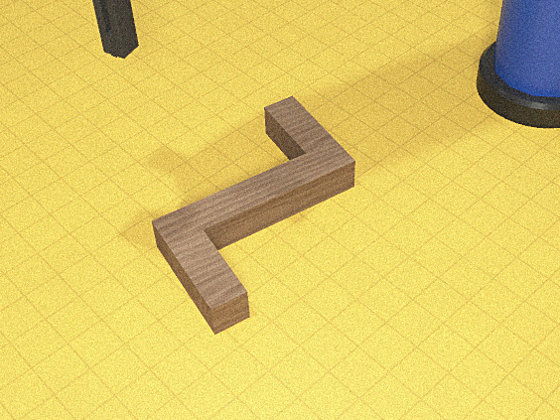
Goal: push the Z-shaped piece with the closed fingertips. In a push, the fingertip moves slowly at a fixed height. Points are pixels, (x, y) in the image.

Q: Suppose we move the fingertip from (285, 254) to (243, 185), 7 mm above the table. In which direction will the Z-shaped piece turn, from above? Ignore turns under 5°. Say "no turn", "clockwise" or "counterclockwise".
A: no turn
